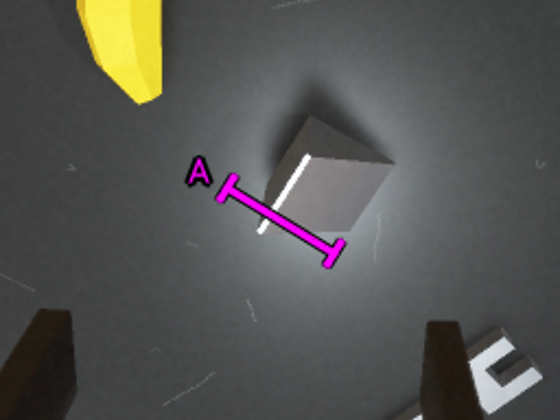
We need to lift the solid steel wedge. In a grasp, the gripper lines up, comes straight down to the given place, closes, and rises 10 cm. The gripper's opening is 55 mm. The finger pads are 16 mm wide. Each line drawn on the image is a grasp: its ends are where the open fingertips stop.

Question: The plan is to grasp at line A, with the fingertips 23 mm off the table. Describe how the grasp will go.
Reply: It swings in the fingers, since they grip too far from its center of mass.
